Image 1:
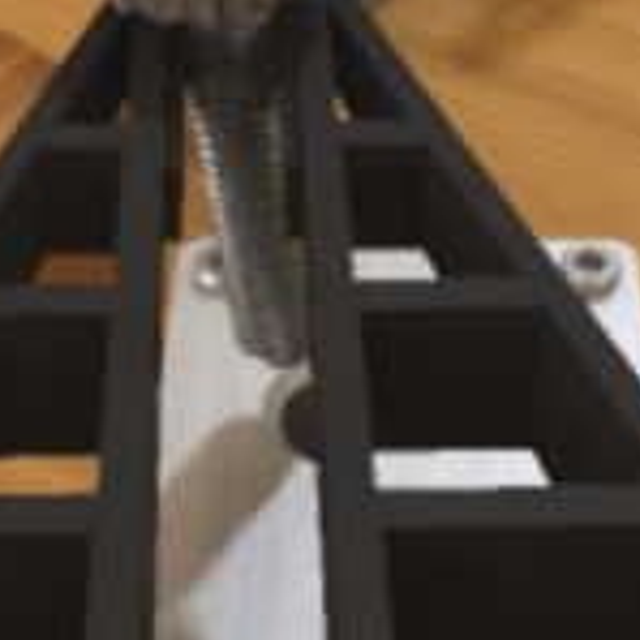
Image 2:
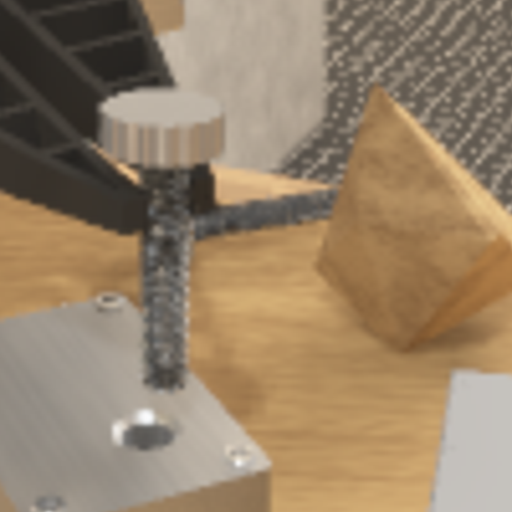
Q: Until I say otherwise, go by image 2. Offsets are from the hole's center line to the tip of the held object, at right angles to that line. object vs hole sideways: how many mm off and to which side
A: 4 mm, right

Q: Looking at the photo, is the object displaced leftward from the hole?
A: No

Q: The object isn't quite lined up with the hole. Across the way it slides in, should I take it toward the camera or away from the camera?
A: toward

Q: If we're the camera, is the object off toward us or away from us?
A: away from us

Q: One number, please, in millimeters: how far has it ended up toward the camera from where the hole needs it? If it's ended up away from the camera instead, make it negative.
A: -1 mm

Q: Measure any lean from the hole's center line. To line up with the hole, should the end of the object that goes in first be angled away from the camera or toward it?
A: away

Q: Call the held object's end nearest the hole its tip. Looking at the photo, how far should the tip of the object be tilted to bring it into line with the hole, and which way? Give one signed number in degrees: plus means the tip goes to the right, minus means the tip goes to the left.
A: 3°

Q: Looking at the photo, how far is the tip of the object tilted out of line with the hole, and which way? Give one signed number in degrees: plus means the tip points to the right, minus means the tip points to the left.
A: -3°

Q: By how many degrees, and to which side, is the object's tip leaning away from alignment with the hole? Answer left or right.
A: 3 degrees, left
